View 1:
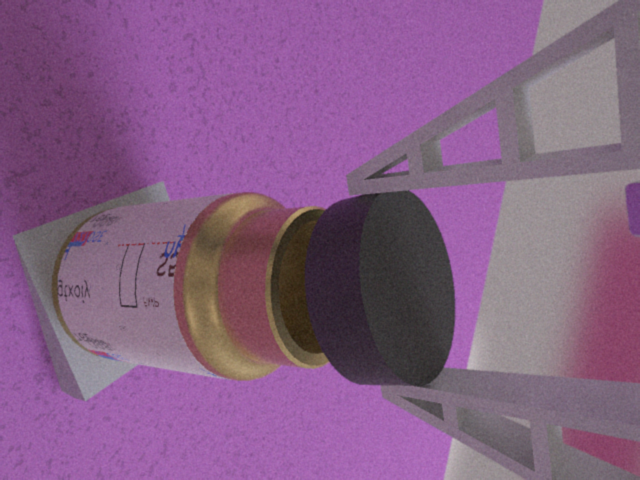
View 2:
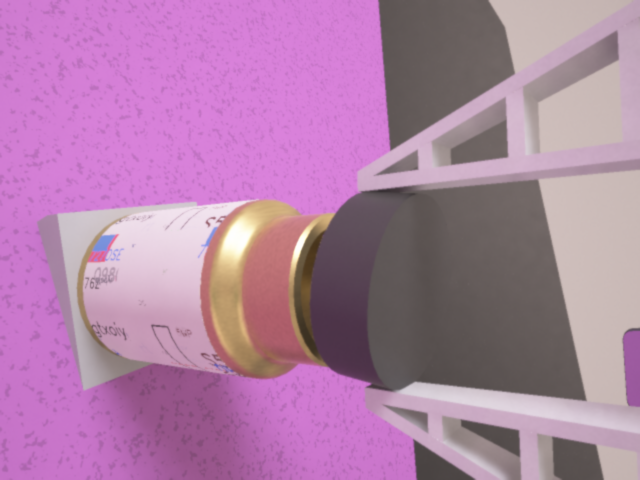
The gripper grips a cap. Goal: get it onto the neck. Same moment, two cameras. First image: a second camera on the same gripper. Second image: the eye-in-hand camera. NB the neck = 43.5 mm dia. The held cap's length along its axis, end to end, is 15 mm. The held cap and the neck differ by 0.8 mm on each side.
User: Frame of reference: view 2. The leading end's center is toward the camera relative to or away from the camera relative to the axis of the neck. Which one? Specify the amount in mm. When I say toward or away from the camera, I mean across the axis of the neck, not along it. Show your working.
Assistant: View 2: leading end at [362, 283], neck at [338, 289]
View 1: leading end at [363, 289], neck at [321, 286]
Let g be the gap along the axis, d the offset away from view 2's camera, and s the offset downward in view 2
s ≈ -1.7 mm
In view 2 it looks 6.4 mm out along the axis: 0.84 g + 0.54 d = 6.4
In view 1 it looks 11.0 mm out along the axis: 0.82 g - 0.56 d - 0.14 s = 11.0
Solving: g = 10.3 mm, d = -4.2 mm
Answer: toward, 4.2 mm
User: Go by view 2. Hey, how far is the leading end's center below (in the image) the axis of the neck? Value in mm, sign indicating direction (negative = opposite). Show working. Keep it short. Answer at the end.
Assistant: Leading end at [362, 283], neck at [338, 289]
Gap along the axis ≈ 10.3 mm
Pushed straight on, it lands at [330, 282]
Its miss has a component of 6.3 px up in the image
Scale that way ≈ 3.58 px/mm
Offset = 6.3 / 3.58 = 1.8 mm
Answer: -1.8
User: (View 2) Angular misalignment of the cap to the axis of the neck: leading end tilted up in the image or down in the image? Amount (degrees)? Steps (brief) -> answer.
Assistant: Leading end at [362, 283]
10 mm back along its center line: [397, 288]
If it were straight, that would be at [397, 283]
The difference has a component of 5.0 px down in the image
At about 3.95 px/mm, that's 5.0 / 3.95 = 1.3 mm
Its back end leans asin(1.3 / 10) = 7° that way, so its leading end points up in the image
Answer: up, 7°
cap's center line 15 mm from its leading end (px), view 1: [413, 283]
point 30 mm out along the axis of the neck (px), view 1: [425, 288]
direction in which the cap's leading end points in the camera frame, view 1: [-0.79, 0.16, 0.59]
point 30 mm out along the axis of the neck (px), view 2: [439, 291]
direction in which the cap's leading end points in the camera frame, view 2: [-0.82, -0.09, 0.56]
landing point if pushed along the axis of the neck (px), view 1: [330, 288]
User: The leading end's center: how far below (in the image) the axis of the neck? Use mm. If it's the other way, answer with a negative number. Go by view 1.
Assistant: 0.6
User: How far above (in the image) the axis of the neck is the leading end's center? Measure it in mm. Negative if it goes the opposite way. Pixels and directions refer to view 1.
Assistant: -0.6
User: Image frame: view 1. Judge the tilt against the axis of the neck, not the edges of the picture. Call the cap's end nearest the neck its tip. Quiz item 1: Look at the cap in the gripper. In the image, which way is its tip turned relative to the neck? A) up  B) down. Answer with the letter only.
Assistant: B
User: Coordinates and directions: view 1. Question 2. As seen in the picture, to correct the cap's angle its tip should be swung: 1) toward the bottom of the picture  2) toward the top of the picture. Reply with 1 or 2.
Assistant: 2
